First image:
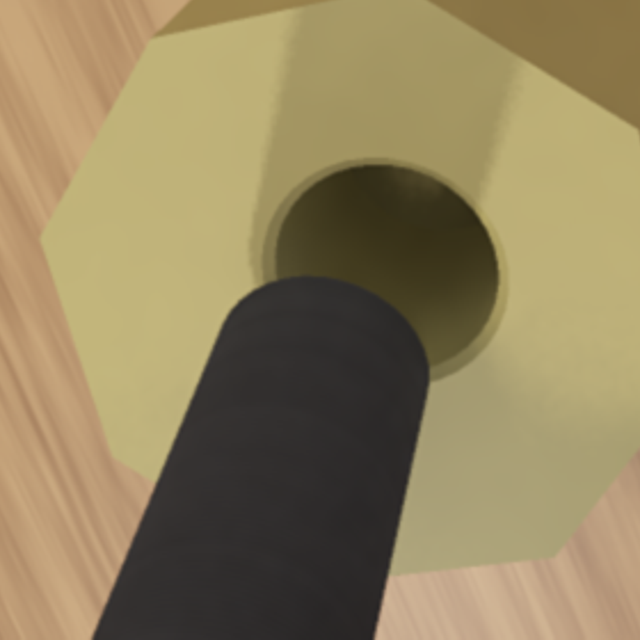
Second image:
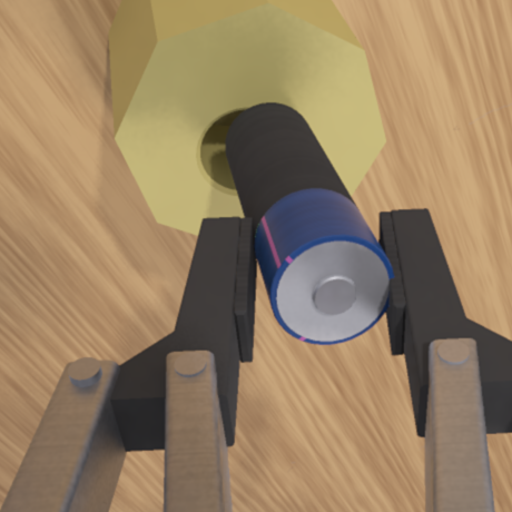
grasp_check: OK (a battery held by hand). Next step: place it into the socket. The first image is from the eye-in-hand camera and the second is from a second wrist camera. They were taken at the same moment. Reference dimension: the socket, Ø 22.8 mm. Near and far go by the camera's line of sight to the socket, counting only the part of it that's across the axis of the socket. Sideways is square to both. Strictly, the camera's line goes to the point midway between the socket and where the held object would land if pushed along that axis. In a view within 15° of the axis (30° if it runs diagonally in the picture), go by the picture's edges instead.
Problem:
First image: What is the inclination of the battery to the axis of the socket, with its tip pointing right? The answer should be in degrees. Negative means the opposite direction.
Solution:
-4
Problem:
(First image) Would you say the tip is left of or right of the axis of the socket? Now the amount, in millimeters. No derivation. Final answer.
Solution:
2.1 mm left
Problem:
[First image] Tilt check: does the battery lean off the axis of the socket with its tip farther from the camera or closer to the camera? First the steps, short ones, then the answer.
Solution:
If it were straight, the battery would be seen about 31° from end-on
It's seen about 39° from end-on
Its rear end leans 39 - 31 = 8° farther from the camera, so its tip points closer to the camera
=> Closer
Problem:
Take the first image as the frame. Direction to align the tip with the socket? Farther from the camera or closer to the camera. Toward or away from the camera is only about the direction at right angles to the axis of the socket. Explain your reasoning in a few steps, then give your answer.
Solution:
The first image: tip at (323, 364), socket at (383, 275)
The second image: tip at (269, 145), socket at (246, 153)
Let g be the gap along the axis, d the offset away from the first image's camera, and s the offset to the right in the first image
s ≈ -2.1 mm
In the first image it looks 10.1 mm out along the axis: 0.46 g + 0.89 d + 0.01 s = 10.1
In the second image it looks -0.4 mm out along the axis: 0.51 g - 0.73 d - 0.46 s = -0.4
Solving: g = 7.8 mm, d = 7.3 mm
=> Closer
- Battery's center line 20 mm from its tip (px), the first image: (278, 507)
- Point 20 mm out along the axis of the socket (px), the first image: (344, 373)
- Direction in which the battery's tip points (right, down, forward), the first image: [0.18, -0.43, 0.88]
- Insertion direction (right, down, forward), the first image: [0.20, -0.29, 0.94]
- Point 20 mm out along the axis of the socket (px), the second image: (259, 196)
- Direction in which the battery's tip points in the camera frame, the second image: [-0.22, -0.50, 0.84]
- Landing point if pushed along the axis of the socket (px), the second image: (263, 129)
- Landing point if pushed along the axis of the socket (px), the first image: (339, 326)
